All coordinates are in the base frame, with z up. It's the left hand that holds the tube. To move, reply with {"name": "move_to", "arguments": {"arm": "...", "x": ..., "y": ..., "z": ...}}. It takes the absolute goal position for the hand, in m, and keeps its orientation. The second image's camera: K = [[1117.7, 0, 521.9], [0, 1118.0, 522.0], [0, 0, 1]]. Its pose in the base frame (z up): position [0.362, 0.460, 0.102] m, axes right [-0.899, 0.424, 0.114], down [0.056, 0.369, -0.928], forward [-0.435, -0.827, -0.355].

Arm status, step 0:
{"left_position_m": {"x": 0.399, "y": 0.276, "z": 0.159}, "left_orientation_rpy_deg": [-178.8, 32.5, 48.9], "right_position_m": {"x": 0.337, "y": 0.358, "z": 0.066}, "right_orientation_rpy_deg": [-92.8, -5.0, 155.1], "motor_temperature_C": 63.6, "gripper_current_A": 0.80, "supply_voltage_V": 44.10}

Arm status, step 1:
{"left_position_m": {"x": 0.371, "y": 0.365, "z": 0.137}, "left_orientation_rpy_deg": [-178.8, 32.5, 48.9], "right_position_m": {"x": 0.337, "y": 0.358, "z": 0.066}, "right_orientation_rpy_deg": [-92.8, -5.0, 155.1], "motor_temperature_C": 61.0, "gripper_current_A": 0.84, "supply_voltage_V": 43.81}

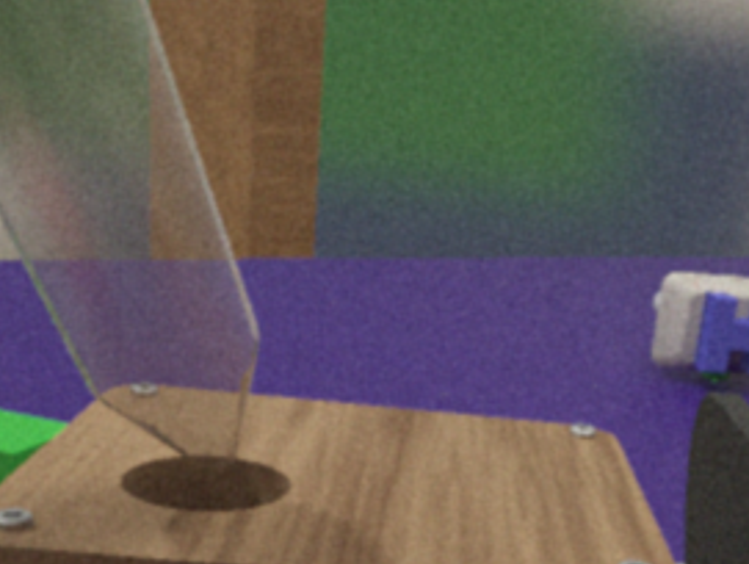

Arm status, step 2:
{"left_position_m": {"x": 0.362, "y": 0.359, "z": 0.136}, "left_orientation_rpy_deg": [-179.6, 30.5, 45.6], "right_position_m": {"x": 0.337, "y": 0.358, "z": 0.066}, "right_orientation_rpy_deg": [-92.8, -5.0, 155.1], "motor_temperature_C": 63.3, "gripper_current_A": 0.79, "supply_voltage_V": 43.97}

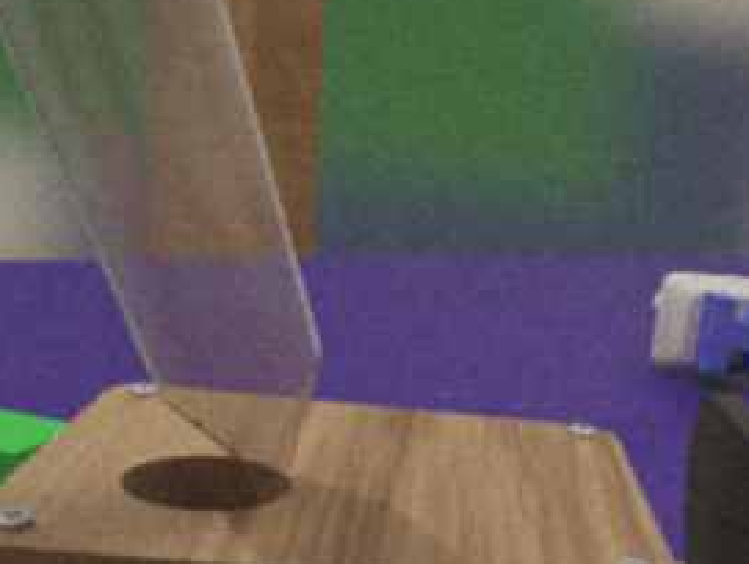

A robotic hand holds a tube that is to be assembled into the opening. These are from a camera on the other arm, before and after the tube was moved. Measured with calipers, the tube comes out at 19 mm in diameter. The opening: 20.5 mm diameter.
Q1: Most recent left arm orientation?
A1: [-179.6, 30.5, 45.6]
